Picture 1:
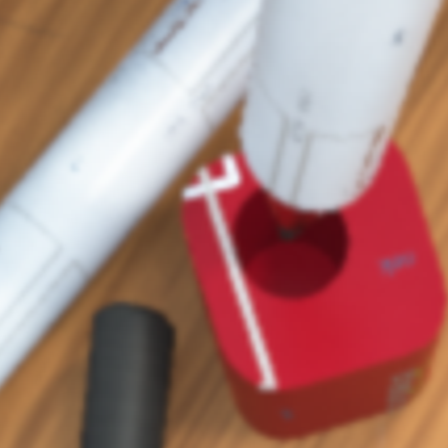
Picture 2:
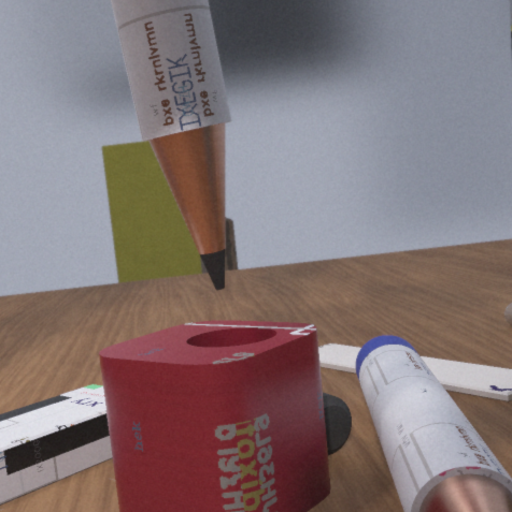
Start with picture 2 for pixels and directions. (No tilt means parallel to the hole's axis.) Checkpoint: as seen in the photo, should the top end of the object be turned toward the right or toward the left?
right

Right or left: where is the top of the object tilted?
left

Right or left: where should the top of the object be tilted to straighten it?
right

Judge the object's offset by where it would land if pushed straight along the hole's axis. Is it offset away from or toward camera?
Away

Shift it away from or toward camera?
Toward

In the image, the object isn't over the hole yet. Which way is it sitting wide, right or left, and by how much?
Left, 1.3 mm

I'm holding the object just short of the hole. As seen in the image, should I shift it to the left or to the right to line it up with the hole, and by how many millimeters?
To the right, 1.3 mm

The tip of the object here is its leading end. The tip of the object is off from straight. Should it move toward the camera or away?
toward

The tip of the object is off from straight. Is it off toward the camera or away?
away
